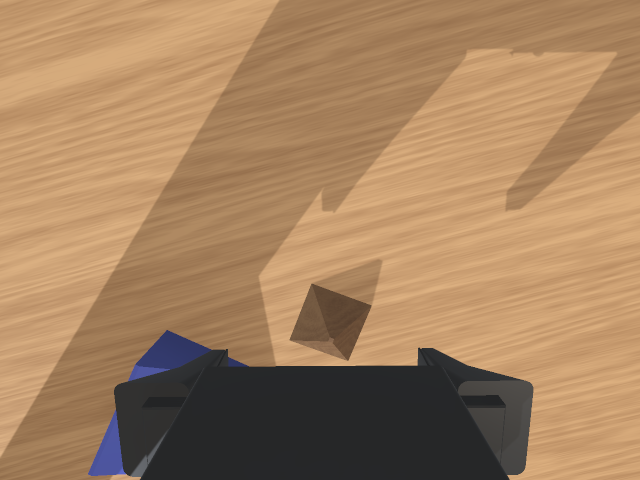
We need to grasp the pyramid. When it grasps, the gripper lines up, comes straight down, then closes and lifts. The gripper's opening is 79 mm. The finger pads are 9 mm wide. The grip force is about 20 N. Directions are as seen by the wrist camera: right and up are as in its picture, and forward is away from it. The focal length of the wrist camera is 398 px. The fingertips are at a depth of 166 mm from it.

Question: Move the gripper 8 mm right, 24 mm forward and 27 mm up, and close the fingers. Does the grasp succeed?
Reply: No

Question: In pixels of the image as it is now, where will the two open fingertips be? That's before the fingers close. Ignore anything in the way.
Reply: (256, 287) and (422, 286)
